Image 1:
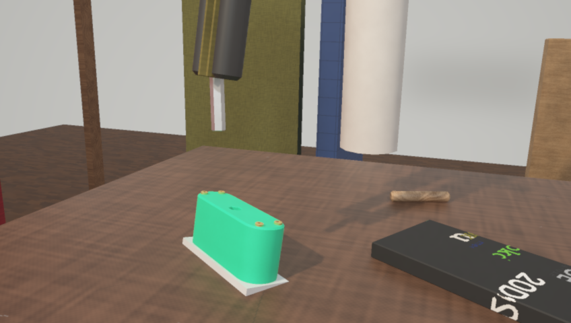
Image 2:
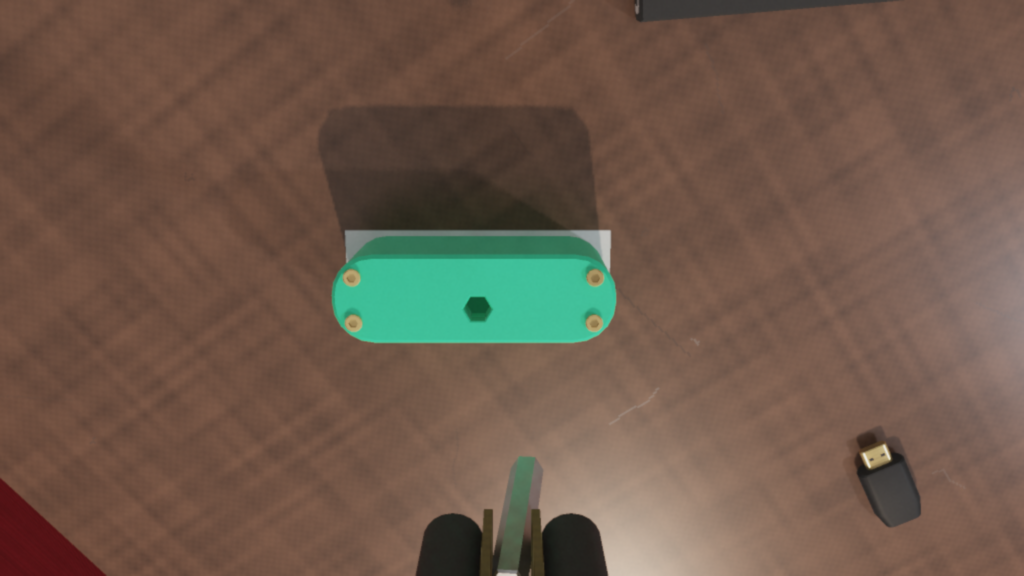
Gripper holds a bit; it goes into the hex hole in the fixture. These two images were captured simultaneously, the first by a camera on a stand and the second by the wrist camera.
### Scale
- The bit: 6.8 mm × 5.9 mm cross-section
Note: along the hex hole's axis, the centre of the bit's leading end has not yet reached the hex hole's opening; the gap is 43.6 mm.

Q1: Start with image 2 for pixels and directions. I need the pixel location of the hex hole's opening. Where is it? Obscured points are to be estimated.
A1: (477, 309)

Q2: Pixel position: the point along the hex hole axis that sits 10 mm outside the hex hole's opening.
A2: (475, 319)

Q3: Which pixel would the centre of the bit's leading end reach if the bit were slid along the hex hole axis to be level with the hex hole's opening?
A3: (524, 394)

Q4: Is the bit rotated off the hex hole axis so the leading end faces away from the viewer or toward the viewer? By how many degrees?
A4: Toward, 7°

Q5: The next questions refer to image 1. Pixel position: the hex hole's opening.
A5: (235, 208)

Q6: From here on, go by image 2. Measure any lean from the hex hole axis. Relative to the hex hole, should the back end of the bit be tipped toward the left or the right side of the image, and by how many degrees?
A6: Toward the right side, 6 degrees

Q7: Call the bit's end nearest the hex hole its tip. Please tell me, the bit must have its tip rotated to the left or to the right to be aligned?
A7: To the left.

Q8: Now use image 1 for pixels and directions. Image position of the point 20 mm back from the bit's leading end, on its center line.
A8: (217, 89)

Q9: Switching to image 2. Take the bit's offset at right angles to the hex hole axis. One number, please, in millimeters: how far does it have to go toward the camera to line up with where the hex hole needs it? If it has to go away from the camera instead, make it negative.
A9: +22.1 mm

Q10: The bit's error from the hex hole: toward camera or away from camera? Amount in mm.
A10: Away from camera, 22.1 mm.

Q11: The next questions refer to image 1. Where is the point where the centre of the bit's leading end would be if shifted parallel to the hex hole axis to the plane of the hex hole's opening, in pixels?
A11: (208, 216)

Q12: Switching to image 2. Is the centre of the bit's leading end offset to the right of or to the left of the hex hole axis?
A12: Right

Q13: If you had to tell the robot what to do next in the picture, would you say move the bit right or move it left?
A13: I'd say move it left.

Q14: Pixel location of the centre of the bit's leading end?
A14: (527, 467)

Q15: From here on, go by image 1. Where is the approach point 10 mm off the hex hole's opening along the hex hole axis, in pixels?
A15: (237, 190)

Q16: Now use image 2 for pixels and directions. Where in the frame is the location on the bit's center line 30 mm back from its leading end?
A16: (511, 560)

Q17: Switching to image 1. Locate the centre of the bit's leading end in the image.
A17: (218, 130)
